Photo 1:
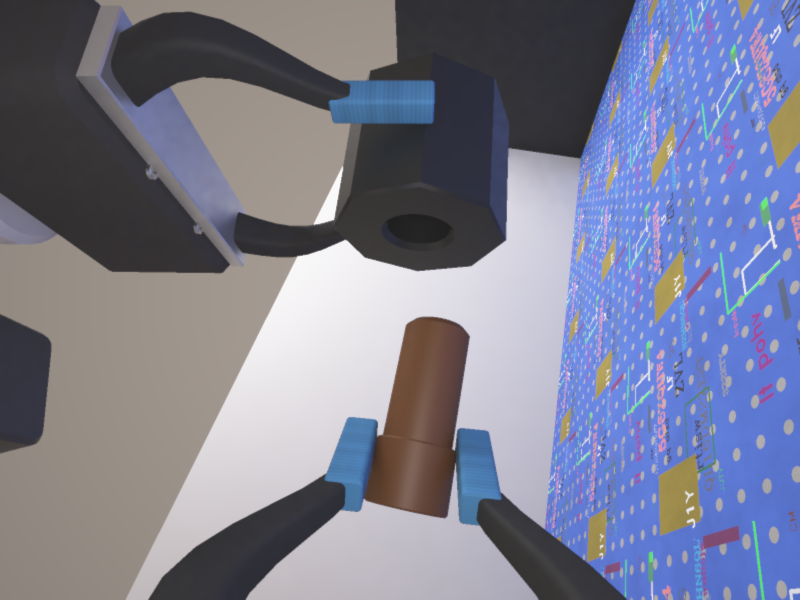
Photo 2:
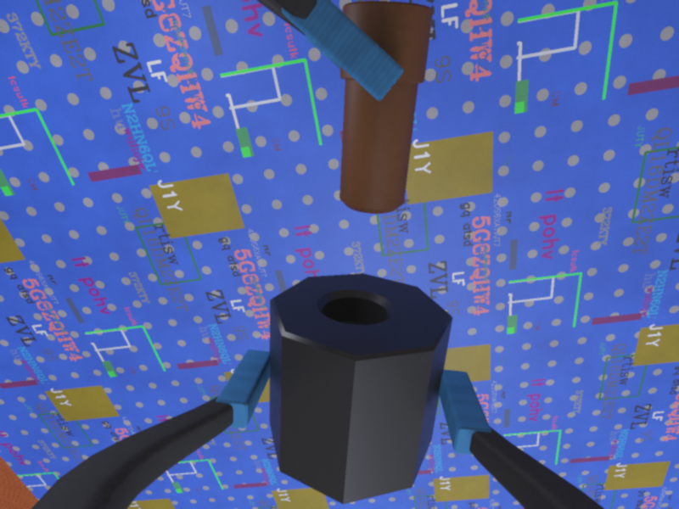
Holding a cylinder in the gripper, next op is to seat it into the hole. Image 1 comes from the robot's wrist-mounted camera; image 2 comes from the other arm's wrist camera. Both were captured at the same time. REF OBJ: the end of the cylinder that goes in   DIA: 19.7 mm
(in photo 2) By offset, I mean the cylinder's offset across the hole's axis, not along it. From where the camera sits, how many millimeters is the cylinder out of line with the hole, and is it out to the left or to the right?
2.2 mm, to the right
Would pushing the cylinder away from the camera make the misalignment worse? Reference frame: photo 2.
Yes
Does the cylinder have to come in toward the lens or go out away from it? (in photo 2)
in
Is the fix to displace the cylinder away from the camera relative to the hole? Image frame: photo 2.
No
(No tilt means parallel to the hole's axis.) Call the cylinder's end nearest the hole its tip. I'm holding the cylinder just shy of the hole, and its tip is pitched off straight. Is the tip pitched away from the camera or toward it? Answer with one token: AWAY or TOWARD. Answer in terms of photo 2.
AWAY
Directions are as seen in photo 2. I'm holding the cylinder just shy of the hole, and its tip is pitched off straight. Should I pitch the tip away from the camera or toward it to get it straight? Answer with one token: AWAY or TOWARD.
TOWARD
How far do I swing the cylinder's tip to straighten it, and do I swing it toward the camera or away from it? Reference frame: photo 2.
6°, toward the camera
